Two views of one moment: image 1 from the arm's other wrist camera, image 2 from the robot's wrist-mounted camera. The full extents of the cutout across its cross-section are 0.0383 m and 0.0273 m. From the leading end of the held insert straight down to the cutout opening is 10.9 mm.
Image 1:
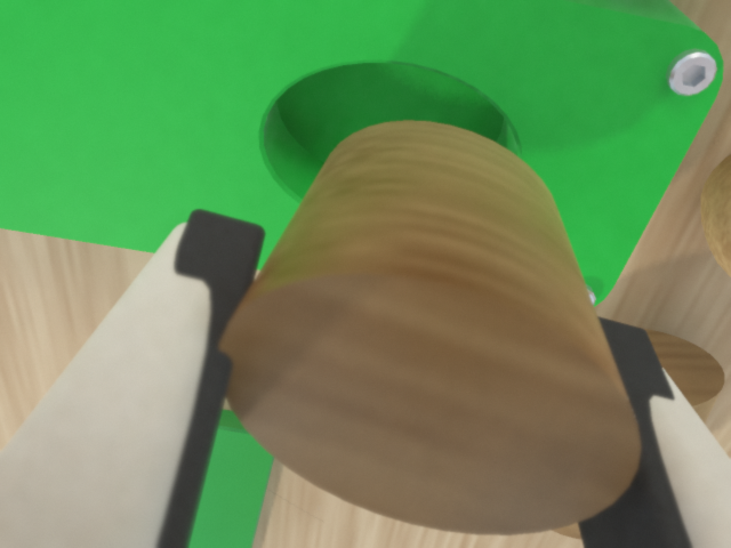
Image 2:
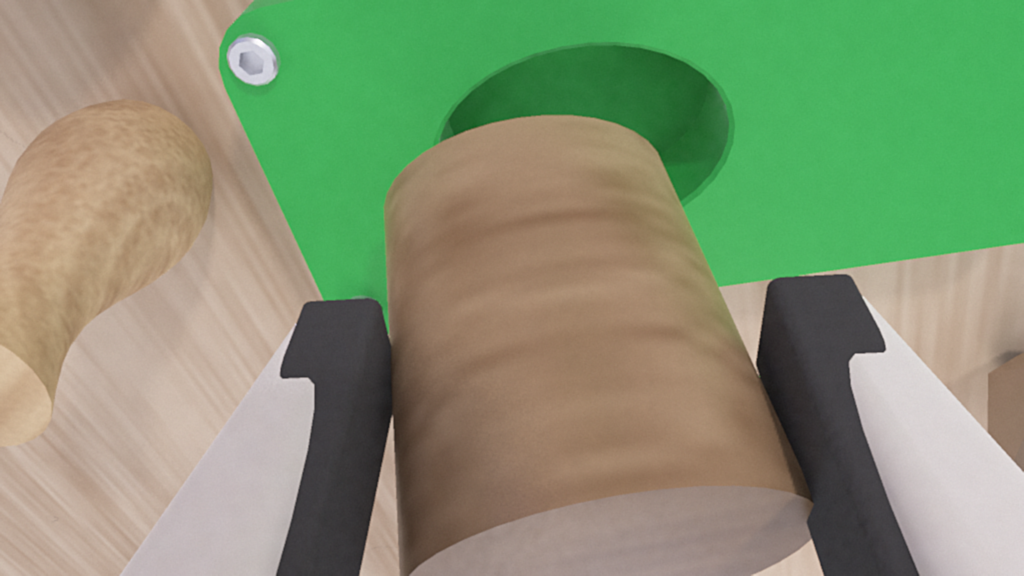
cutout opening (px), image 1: [391, 155]
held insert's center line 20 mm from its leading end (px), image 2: [555, 323]
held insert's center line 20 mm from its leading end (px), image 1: [435, 272]
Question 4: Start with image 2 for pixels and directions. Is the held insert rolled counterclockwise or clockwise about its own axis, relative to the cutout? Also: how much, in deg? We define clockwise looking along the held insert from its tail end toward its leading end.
7 deg clockwise
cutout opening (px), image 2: [580, 151]
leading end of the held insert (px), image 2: [525, 198]
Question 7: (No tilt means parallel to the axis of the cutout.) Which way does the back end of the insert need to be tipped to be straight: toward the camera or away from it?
The back end needs to be tipped toward the camera.
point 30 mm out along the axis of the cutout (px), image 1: [392, 282]
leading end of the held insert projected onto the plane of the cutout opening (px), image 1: [435, 169]
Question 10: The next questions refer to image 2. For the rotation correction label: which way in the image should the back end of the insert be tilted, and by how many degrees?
Left, 9°
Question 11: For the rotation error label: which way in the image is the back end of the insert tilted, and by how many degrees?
Right, 9°
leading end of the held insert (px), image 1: [439, 208]
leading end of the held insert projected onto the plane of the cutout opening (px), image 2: [526, 154]
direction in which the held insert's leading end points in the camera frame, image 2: [-0.14, -0.72, 0.68]
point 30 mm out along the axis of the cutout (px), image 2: [593, 294]
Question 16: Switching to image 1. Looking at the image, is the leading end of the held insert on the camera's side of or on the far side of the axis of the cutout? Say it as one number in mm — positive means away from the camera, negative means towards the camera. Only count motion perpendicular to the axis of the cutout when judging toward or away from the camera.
2.9
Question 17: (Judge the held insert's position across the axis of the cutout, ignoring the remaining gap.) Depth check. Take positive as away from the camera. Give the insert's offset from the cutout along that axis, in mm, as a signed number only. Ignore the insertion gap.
+2.9
